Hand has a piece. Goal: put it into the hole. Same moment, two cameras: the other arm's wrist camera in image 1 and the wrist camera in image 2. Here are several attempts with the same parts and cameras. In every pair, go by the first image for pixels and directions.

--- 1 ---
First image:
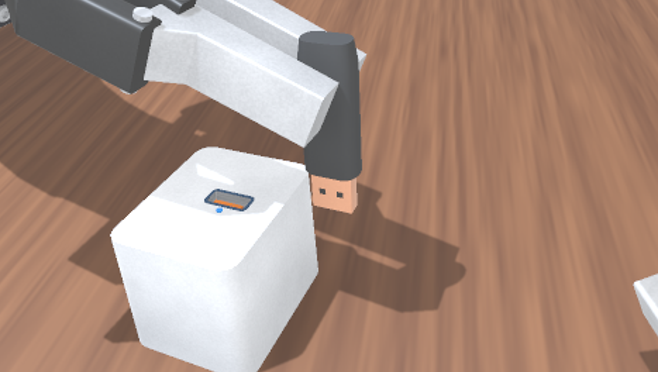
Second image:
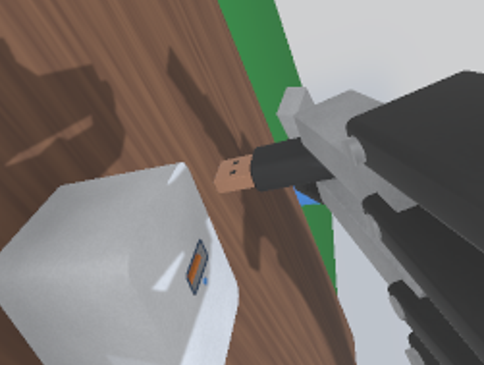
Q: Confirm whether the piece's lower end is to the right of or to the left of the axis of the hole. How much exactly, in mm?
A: right, 30 mm
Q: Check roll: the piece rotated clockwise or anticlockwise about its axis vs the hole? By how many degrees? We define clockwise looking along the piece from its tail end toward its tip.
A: anticlockwise, 1 degree
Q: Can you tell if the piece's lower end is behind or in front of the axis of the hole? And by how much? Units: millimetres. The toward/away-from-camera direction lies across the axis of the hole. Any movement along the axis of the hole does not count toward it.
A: in front, 11 mm
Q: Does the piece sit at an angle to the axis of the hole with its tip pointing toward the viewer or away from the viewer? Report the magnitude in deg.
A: toward, 2 degrees
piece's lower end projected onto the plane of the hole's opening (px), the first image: x=335, y=208

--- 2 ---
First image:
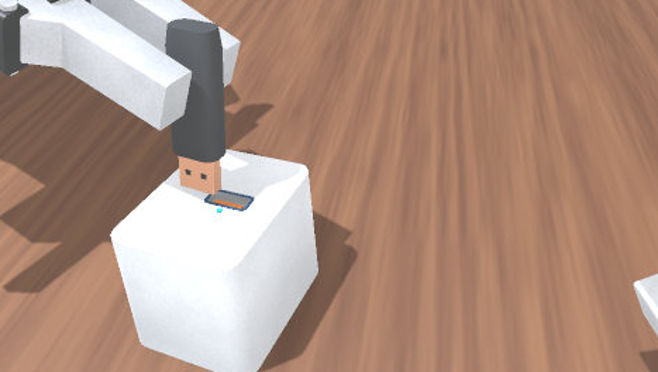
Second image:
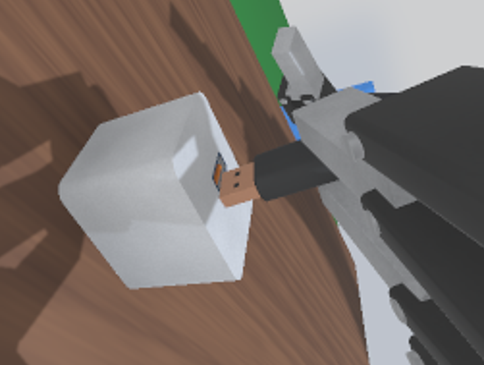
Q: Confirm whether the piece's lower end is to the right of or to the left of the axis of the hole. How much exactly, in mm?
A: left, 8 mm
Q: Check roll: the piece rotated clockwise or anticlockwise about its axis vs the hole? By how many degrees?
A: anticlockwise, 1 degree
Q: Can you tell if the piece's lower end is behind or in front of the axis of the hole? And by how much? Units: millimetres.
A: behind, 6 mm
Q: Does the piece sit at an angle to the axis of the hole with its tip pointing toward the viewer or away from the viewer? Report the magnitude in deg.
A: toward, 1 degree
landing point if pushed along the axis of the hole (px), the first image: x=202, y=194

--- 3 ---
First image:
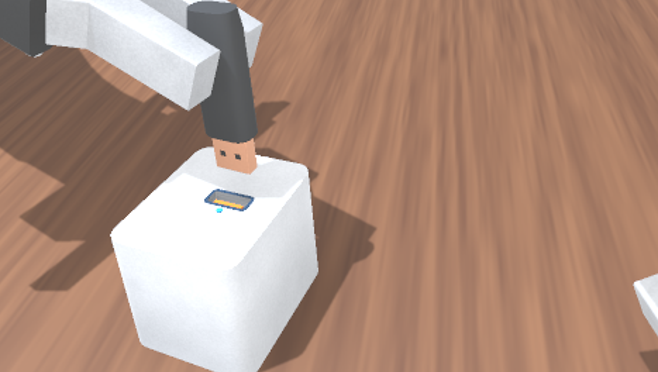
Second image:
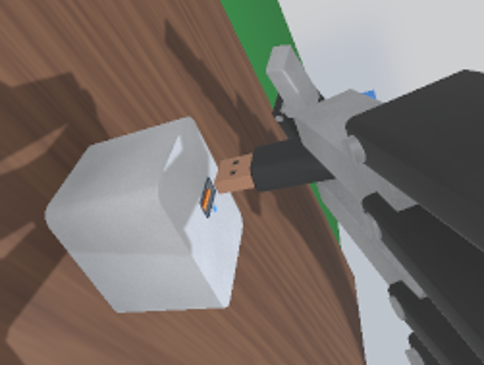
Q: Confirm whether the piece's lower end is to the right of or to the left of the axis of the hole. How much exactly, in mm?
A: right, 4 mm
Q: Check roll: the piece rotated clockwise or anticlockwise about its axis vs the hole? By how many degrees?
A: clockwise, 2 degrees
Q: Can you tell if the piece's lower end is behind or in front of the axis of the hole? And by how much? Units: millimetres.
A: behind, 6 mm
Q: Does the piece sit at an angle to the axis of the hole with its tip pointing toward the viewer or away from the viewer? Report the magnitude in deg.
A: 0 degrees
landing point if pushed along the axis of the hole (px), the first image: x=240, y=186

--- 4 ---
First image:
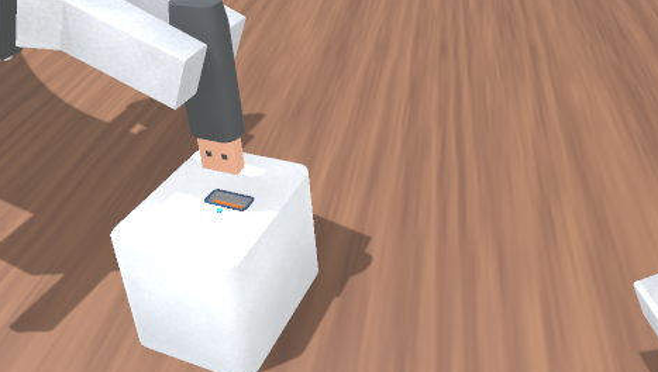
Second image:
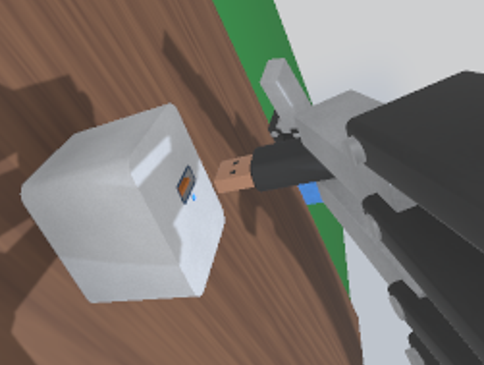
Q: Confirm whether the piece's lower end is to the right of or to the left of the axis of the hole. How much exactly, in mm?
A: 0 mm
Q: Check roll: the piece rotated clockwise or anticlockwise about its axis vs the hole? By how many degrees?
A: 0 degrees
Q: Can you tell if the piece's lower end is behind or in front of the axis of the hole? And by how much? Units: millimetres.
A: 0 mm
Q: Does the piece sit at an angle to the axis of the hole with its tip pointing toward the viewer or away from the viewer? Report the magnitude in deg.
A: 0 degrees
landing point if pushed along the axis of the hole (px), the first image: x=229, y=199

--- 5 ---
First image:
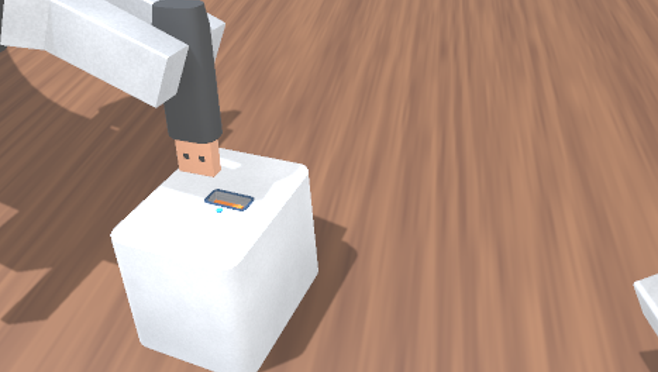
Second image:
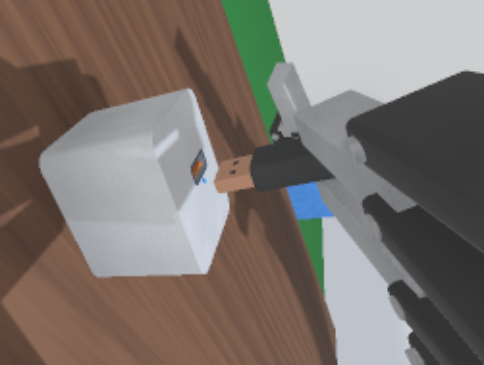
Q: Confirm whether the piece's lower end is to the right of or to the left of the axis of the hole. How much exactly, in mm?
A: left, 7 mm
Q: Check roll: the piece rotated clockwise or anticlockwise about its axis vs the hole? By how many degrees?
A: anticlockwise, 3 degrees
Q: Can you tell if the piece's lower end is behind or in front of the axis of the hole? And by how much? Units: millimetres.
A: behind, 5 mm
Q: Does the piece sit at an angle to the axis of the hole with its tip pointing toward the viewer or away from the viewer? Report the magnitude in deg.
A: toward, 3 degrees
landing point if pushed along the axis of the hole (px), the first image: x=205, y=195
